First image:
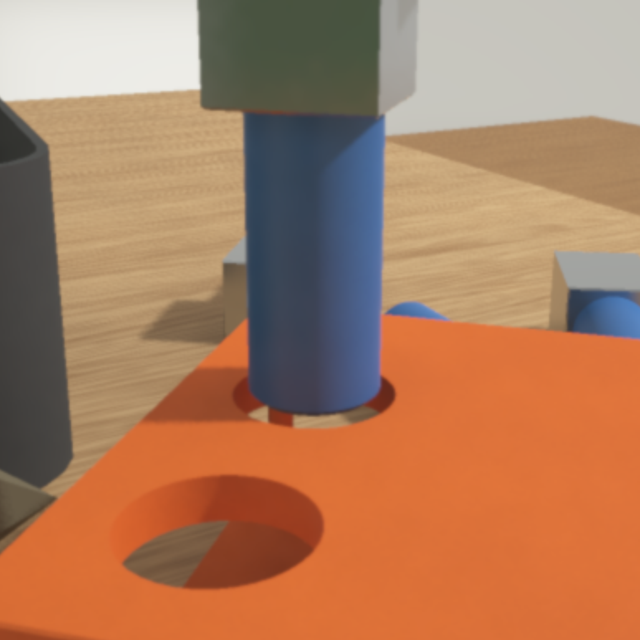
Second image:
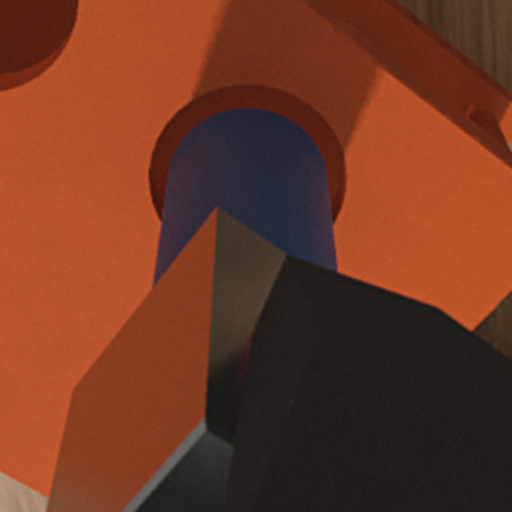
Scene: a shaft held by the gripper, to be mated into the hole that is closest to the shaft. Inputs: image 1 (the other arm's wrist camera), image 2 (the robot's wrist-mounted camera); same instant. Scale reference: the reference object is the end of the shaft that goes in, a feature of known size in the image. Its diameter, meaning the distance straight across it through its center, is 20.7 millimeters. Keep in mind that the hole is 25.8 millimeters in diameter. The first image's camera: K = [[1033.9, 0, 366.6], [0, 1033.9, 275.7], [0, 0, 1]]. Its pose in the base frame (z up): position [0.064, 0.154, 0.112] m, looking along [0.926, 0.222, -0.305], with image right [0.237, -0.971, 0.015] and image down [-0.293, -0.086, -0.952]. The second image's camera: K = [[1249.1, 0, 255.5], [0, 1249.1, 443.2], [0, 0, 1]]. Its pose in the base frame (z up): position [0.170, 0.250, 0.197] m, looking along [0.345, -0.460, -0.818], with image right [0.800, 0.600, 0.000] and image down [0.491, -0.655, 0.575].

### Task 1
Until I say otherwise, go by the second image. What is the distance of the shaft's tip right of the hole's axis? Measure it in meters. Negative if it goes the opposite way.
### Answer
0.000
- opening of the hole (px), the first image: [314, 392]
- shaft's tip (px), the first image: [314, 391]
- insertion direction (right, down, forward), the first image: [-0.02, 0.95, 0.30]
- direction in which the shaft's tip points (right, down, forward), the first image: [-0.02, 0.95, 0.30]
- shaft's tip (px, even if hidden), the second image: [247, 182]
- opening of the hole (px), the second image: [247, 181]
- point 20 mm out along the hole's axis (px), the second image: [246, 250]
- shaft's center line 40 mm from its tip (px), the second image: [245, 337]
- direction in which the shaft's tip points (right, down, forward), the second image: [0.00, -0.57, 0.82]
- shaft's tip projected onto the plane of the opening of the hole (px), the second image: [247, 181]
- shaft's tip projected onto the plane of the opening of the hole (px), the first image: [314, 392]
